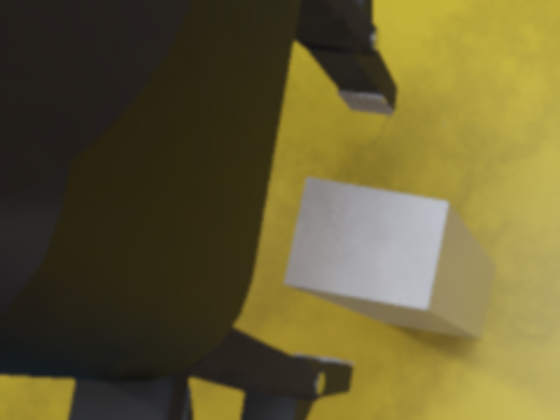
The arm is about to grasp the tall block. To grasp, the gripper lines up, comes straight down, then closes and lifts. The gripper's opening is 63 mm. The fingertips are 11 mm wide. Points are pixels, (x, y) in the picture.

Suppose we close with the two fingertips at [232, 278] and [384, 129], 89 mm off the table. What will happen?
A finger catches its edge, and pushes it aside.
